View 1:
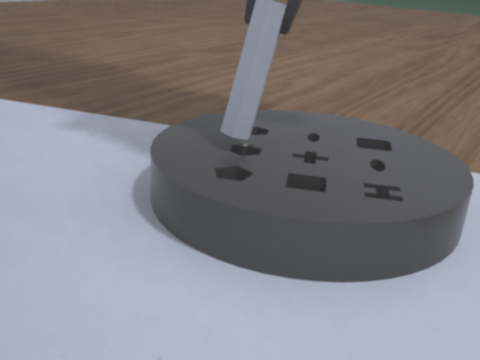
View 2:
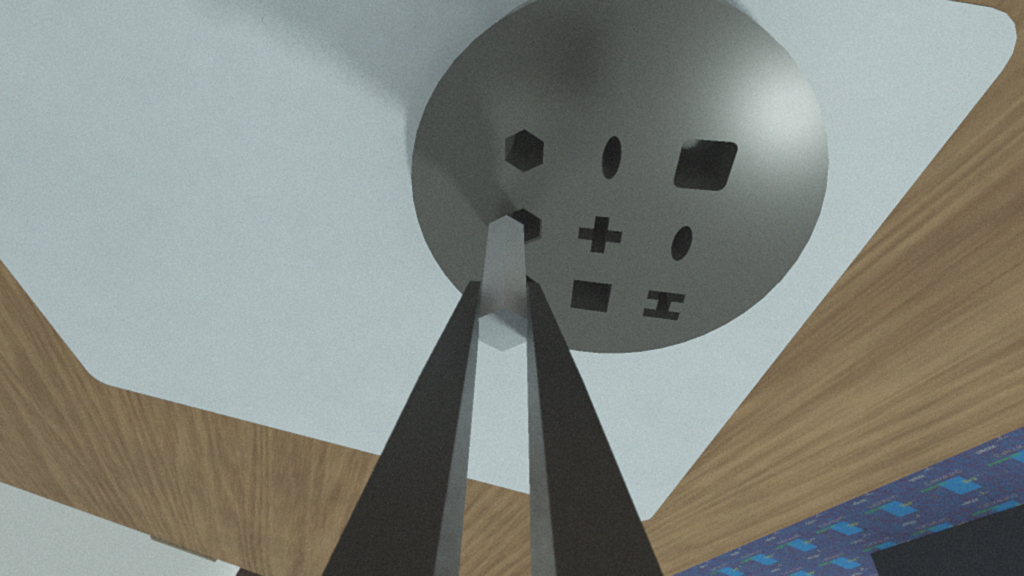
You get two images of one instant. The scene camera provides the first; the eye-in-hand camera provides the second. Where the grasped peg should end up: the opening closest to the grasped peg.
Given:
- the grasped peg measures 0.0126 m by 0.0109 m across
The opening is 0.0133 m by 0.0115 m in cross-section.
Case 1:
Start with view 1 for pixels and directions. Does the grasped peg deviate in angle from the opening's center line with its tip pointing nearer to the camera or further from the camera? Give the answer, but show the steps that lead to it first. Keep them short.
If it were straight, the grasped peg would be seen about 72° from end-on
It's seen about 78° from end-on
Its rear end leans 78 - 72 = 6° further from the camera, so its tip points nearer to the camera
Final answer: Nearer
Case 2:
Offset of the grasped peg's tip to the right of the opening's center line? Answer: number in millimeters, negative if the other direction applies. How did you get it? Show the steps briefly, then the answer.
Tip at [235, 134], opening at [245, 149]
Gap along the axis ≈ 5.5 mm
Pushed straight in, it lands at [234, 147]
Its miss has a component of 11.0 px to the left
Scale that way ≈ 2.56 px/mm
Offset = 11.0 / 2.56 = 4.3 mm
Final answer: -4.3
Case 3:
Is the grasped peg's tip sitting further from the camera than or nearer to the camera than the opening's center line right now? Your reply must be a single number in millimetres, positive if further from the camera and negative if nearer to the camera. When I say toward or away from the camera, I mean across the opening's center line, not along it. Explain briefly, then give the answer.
View 1: tip at [235, 134], opening at [245, 149]
View 2: tip at [505, 233], opening at [522, 227]
Let g be the gap along the axis, d the offset away from view 1's camera, and s the offset to the right in view 1
s ≈ -4.3 mm
In view 1 it looks 5.5 mm out along the axis: 0.94 g + 0.33 d = 5.5
In view 2 it looks 3.5 mm out along the axis: 0.54 g - 0.77 d - 0.33 s = 3.5
Solving: g = 5.5 mm, d = 1.1 mm
Final answer: 1.1
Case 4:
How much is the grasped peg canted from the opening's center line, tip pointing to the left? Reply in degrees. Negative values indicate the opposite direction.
12
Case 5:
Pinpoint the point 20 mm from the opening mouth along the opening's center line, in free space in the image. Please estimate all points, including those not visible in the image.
[248, 99]
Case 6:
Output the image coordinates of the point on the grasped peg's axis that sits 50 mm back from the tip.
[272, 3]
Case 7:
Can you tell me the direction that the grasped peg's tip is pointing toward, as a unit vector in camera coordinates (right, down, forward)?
[-0.27, 0.92, 0.29]
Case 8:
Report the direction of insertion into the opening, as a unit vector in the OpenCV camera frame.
[-0.06, 0.92, 0.38]
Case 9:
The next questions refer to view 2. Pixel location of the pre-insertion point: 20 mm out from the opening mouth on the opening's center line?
[510, 262]
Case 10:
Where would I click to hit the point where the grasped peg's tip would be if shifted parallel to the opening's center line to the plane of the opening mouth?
[509, 224]
